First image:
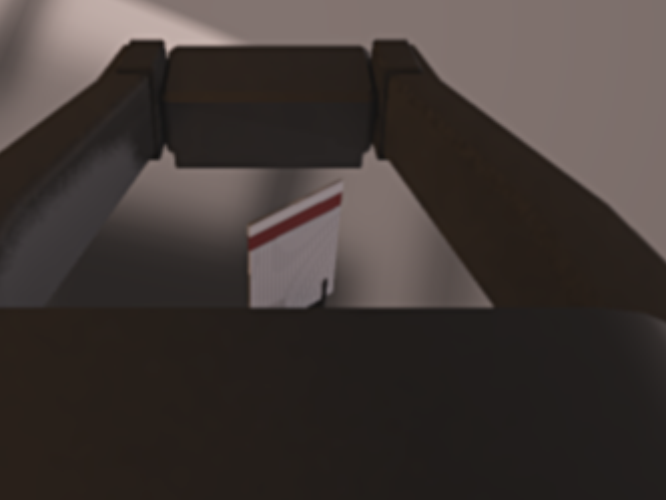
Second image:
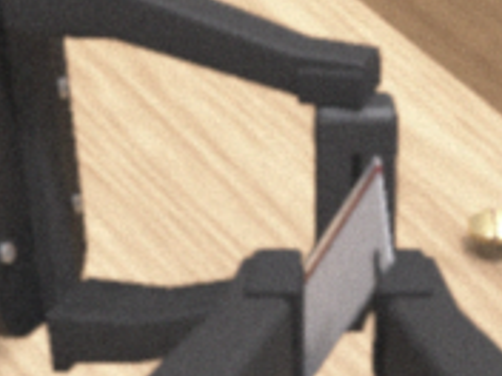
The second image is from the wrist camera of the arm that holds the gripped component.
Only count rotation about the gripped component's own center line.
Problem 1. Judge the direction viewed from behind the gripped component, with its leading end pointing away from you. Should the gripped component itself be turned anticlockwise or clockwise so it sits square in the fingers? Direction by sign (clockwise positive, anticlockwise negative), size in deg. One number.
-31

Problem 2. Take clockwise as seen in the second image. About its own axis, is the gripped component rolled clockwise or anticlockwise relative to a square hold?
Clockwise

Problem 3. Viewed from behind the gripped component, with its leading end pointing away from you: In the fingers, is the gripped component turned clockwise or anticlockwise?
Clockwise
